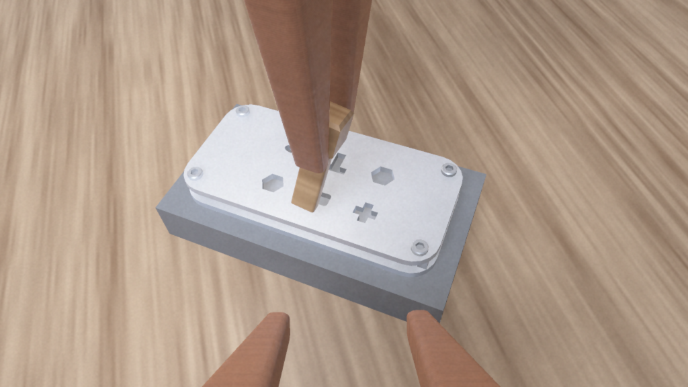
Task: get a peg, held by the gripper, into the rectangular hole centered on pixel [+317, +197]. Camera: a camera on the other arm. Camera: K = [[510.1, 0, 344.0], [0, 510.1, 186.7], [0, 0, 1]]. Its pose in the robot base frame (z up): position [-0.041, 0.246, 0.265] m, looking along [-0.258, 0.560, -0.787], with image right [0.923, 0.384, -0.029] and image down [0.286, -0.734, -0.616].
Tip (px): (304, 203)
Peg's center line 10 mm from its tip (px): (311, 179)
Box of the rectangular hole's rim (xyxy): [303, 188, 332, 206]
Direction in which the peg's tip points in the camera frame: [-0.24, 0.73, 0.64]
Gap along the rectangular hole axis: 0.009 m
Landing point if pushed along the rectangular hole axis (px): (307, 219)
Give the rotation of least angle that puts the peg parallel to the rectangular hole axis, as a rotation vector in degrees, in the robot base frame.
[16, -10, 0]
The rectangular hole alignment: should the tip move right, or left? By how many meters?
0.004 m right
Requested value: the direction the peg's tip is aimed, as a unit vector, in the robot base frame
[-0.18, -0.27, -0.95]
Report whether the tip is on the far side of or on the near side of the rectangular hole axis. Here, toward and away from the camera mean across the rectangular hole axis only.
Near side
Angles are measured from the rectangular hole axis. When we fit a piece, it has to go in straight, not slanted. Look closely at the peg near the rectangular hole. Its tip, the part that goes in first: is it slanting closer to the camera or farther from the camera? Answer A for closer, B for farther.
A
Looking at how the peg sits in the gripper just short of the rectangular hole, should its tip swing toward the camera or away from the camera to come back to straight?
Its tip should swing 8° away from the camera.
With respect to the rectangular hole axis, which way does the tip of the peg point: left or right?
Left
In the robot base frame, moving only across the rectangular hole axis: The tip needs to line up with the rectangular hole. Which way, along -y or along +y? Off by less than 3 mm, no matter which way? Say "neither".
+y
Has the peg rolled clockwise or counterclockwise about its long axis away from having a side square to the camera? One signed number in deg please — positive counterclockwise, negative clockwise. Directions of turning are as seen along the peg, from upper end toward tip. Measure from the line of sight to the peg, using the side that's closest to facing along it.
-14
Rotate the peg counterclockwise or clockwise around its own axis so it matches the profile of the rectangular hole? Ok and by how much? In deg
1 degree clockwise
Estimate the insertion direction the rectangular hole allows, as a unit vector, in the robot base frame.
[0.00, 0.00, -1.00]
